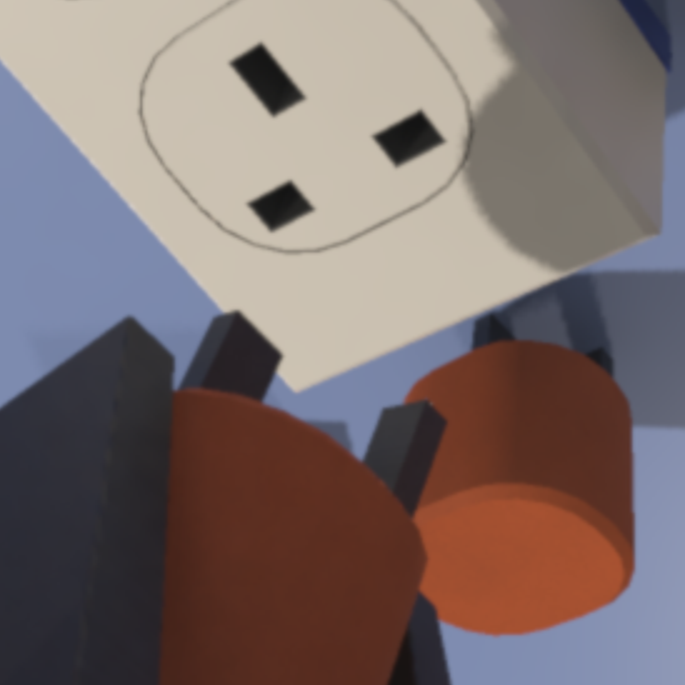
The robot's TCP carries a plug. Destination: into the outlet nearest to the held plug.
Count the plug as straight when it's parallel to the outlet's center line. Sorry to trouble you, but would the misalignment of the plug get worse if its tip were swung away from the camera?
No
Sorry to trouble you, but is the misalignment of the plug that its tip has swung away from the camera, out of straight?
No
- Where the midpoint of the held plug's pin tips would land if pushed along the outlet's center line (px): (358, 169)
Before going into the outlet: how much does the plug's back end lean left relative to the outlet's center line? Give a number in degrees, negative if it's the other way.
4
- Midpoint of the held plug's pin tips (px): (292, 374)
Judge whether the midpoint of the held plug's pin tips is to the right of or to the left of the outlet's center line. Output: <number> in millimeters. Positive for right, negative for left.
9.5
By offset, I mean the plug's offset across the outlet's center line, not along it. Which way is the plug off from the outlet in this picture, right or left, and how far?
Right, 9.5 mm
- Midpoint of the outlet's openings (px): (301, 122)
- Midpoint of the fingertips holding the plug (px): (219, 518)
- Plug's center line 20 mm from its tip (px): (227, 521)
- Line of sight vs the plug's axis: 57°
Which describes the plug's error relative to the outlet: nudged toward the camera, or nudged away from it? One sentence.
It's nudged away from the camera.
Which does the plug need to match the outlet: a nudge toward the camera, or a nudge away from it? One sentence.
It needs a nudge toward the camera.
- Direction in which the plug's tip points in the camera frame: [0.37, -0.72, 0.58]
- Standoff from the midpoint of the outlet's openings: 42.6 mm
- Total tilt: 15°
